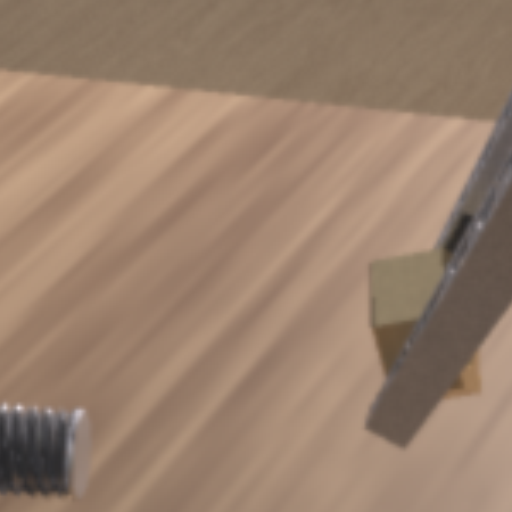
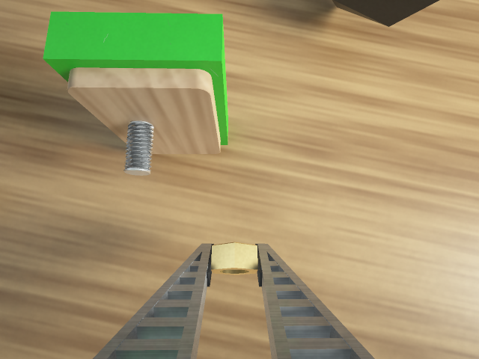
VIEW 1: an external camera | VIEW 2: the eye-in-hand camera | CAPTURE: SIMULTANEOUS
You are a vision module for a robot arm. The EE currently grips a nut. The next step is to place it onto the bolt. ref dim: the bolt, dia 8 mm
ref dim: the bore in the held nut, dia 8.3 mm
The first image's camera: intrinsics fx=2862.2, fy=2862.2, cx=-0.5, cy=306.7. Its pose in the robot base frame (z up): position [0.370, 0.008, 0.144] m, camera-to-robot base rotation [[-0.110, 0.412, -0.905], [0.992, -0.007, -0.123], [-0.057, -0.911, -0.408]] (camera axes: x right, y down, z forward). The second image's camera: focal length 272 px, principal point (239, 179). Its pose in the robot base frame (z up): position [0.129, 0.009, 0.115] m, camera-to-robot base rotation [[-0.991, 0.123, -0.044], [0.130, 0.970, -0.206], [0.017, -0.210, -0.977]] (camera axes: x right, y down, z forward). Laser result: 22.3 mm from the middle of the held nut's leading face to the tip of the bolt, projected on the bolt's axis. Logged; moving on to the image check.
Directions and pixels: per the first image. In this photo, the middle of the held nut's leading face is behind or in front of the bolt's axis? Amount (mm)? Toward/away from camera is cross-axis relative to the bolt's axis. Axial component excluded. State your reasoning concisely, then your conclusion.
The first image: leading end at (389, 334), bolt at (82, 455)
The second image: leading end at (234, 247), bolt at (137, 172)
Let g be the gap along the axis, d the offset away from the first image's camera, and s the offset downward in the first image
s ≈ -12.1 mm
In the first image it looks 27.4 mm out along the axis: 0.98 g + 0.21 d + 0.01 s = 27.4
In the second image it looks 28.5 mm across the axis (right is positive): 0.99 d - 0.11 s = 28.5
Solving: g = 22.2 mm, d = 27.4 mm
Answer: behind, 27.4 mm
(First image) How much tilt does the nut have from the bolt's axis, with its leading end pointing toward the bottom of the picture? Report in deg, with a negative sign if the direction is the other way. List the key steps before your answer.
Leading end at (389, 334)
10 mm back along its center line: (496, 315)
If it were straight, that would be at (499, 339)
The difference has a component of 24.1 px toward the top of the picture
At about 11.02 px/mm, that's 24.1 / 11.02 = 2.2 mm
Its rear end leans asin(2.2 / 10) = 13° that way, so its leading end points toward the bottom of the picture
Answer: 13
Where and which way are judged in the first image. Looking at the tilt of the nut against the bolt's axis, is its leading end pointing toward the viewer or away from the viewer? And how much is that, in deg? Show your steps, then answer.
If it were straight, the nut would be seen about 84° from end-on
It's seen about 78° from end-on
Its rear end leans 84 - 78 = 6° toward the viewer, so its leading end points away from the viewer
Answer: away, 6°
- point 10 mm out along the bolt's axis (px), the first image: (199, 462)
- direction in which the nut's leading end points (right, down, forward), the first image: [-0.92, 0.18, 0.34]
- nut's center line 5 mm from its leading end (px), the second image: (234, 265)
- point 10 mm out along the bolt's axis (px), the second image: (134, 205)
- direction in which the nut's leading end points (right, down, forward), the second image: [0.00, -0.90, 0.44]
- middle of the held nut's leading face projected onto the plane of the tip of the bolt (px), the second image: (234, 174)
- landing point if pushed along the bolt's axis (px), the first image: (150, 322)
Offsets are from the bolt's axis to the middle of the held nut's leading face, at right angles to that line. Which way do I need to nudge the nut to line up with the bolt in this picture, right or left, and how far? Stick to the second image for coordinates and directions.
Left, 29.6 mm
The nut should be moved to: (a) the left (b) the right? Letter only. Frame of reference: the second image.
a
